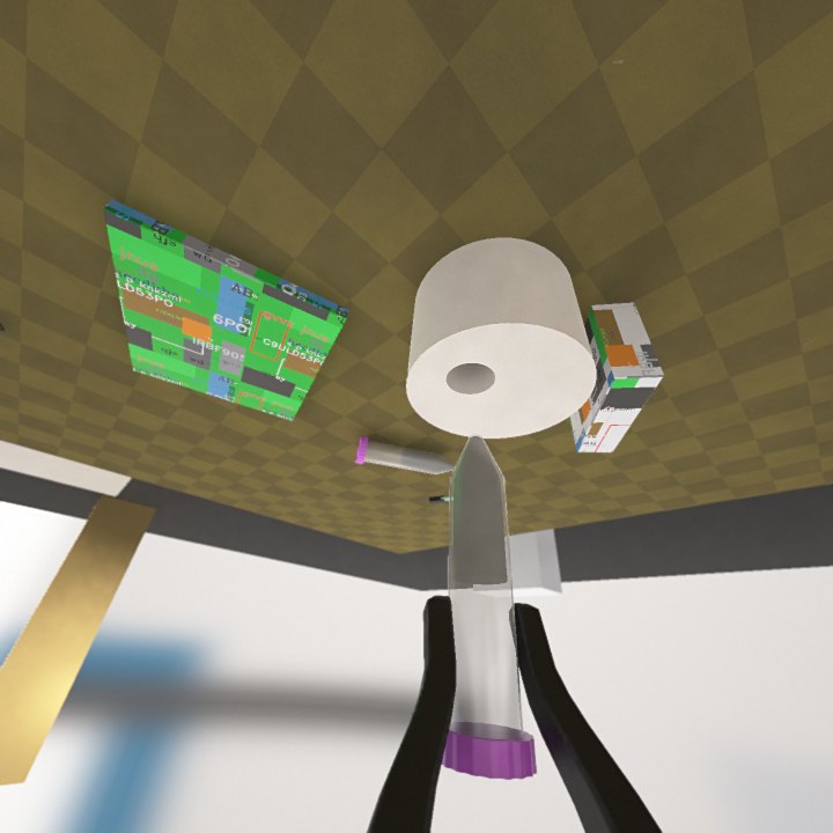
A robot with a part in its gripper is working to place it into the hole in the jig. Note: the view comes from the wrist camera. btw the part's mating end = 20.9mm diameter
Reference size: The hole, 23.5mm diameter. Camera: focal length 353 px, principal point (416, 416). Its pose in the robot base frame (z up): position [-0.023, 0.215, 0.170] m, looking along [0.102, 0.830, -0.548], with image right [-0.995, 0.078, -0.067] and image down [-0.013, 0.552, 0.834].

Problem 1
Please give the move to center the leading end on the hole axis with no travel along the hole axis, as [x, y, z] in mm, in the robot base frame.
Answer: [1.4, 4.5, 0.0]
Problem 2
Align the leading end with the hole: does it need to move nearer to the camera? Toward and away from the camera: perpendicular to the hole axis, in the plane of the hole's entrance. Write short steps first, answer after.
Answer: Leading end at (475, 437), hole at (470, 379)
Gap along the axis ≈ 34.7 mm
Pushed straight in, it lands at (473, 373)
Its miss has a component of 6.0 px nearer to the camera
Scale that way ≈ 1.35 px/mm
Offset = 6.0 / 1.35 = 4.4 mm
Answer: No
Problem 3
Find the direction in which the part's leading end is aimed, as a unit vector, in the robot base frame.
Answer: [0.00, 0.00, -1.00]
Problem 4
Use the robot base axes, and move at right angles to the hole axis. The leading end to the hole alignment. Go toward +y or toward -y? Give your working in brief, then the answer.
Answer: Move to the right ≈ -1.7 mm, along [-1.00, -0.07, 0.00]
Move further from the camera ≈ 4.4 mm, along [-0.07, 1.00, 0.00]
y: -1.7 × -0.07 + 4.4 × 1.0 = 4.5 mm
Answer: +y
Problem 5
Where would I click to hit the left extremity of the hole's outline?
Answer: (446, 380)
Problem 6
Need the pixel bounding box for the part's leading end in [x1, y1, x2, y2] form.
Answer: [469, 434, 482, 440]
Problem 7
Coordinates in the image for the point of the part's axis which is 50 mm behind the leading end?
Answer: (479, 565)
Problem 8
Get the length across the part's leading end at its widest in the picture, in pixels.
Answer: 13 px
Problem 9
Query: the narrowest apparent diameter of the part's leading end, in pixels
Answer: 6 px
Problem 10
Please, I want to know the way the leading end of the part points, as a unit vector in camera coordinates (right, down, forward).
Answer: [0.07, -0.83, 0.55]
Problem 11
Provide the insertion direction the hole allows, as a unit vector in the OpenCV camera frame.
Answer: [0.07, -0.83, 0.55]
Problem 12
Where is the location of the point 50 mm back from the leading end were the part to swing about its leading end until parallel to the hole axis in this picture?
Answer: (479, 565)
